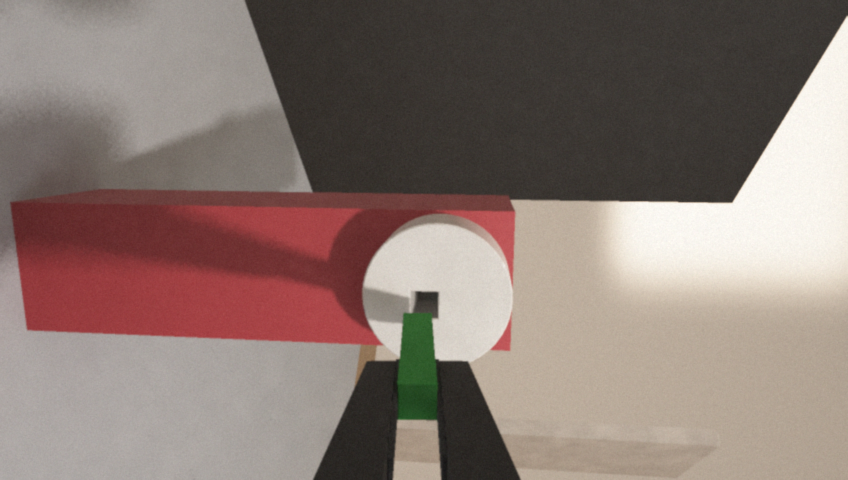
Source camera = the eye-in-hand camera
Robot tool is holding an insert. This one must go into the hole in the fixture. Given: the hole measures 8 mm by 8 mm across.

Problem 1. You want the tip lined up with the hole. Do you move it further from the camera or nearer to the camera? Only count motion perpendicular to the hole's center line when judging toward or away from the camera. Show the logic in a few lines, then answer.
Tip at (417, 326), hole at (424, 305)
Gap along the axis ≈ 9.4 mm
Pushed straight in, it lands at (421, 315)
Its miss has a component of 10.9 px further from the camera
Scale that way ≈ 3.29 px/mm
Offset = 10.9 / 3.29 = 3.3 mm
=> Nearer

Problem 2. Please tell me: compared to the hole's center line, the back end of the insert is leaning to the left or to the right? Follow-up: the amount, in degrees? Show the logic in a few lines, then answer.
Tip at (417, 326)
30 mm back along its center line: (417, 372)
If it were straight, that would be at (402, 371)
The difference has a component of 14.1 px to the right
At about 4.51 px/mm, that's 14.1 / 4.51 = 3.1 mm
Its back end leans asin(3.1 / 30) = 6° that way, so its tip points to the left
=> Right, 6 deg
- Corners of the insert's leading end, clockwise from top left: (403, 312), (431, 312), (431, 339), (403, 339)
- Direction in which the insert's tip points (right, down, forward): [-0.01, -0.19, 0.98]
